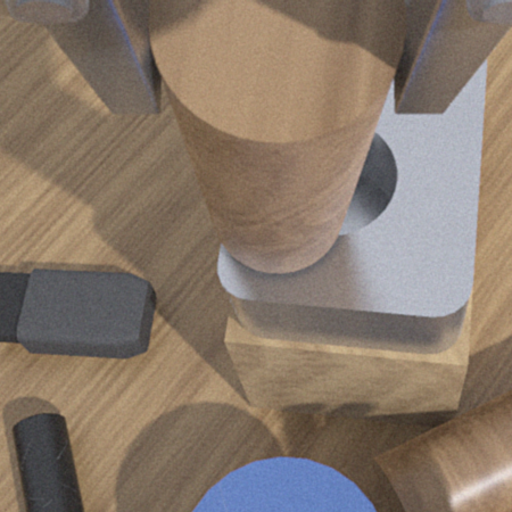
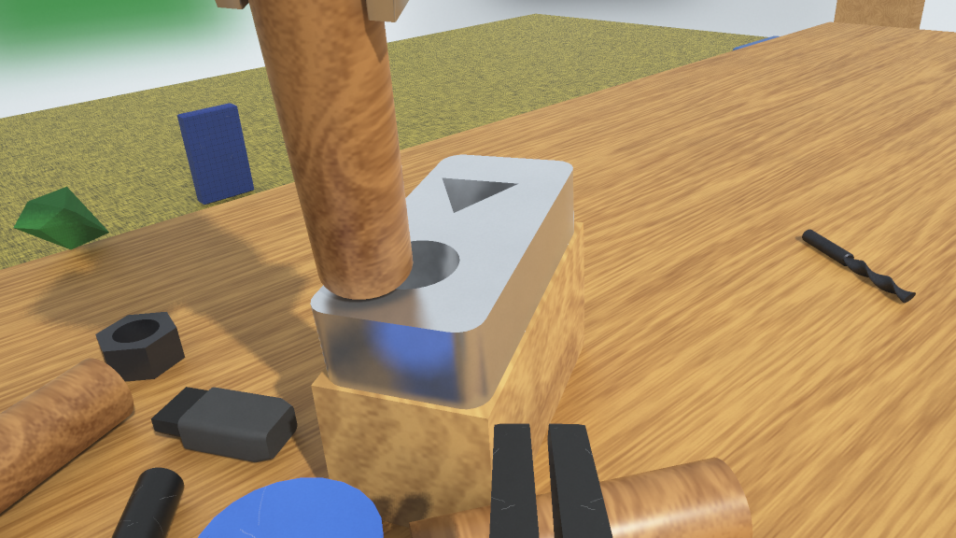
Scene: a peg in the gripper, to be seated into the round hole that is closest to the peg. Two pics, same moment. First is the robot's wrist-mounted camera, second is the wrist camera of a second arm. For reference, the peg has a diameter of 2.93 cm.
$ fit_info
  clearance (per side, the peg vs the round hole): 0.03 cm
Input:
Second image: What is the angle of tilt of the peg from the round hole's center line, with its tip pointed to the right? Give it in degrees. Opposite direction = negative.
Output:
-1

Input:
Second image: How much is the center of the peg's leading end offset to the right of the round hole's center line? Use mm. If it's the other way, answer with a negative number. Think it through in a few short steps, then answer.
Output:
Tip at [365, 264], round hole at [413, 263]
Gap along the axis ≈ 5.4 mm
Pushed straight in, it lands at [368, 278]
Its miss has a component of 46.7 px to the left
Scale that way ≈ 3.18 px/mm
Offset = 46.7 / 3.18 = 14.7 mm
Answer: -14.7

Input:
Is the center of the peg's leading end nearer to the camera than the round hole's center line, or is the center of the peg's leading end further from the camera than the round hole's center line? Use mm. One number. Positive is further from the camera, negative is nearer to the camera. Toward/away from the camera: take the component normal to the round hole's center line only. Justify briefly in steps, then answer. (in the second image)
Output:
The second image: tip at [365, 264], round hole at [413, 263]
The first image: tip at [277, 207], round hole at [331, 175]
Let g be the gap along the axis, d the offset away from the second image's camera, and s the offset to the right in the second image
s ≈ -14.7 mm
In the second image it looks 2.0 mm out along the axis: 0.86 g + 0.51 d + 0.02 s = 2.0
In the first image it looks -5.4 mm out along the axis: 0.47 g + 0.84 d + 0.27 s = -5.4
Solving: g = 5.5 mm, d = -4.8 mm
Answer: -4.8

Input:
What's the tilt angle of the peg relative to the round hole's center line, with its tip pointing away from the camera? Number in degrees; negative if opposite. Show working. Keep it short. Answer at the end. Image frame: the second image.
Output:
If it were straight, the peg would be seen about 60° from end-on
It's seen about 46° from end-on
Its tail end leans 60 - 46 = 14° nearer to the camera, so its tip points further from the camera
Answer: 14
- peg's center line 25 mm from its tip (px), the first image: [277, 178]
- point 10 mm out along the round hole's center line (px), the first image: [328, 154]
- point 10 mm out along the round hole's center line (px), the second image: [409, 236]
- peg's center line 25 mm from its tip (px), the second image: [354, 202]
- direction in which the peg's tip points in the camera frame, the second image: [0.02, 0.70, 0.72]
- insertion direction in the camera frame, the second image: [0.08, 0.85, 0.52]
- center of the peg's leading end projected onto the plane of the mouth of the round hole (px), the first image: [280, 217]

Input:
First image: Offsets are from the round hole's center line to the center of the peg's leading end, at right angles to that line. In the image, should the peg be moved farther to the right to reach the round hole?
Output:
Yes

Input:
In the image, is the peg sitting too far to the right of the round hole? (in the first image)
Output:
No
